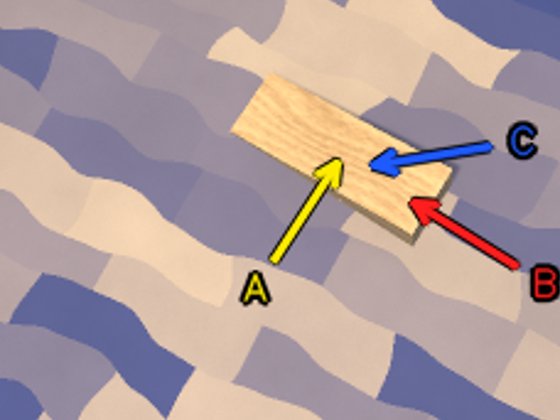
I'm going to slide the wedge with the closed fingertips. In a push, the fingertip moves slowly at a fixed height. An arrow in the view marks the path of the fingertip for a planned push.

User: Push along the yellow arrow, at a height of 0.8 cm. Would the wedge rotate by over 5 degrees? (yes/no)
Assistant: yes

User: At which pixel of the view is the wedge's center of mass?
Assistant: [364, 169]

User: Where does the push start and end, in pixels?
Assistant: From [274, 259] to [337, 163]
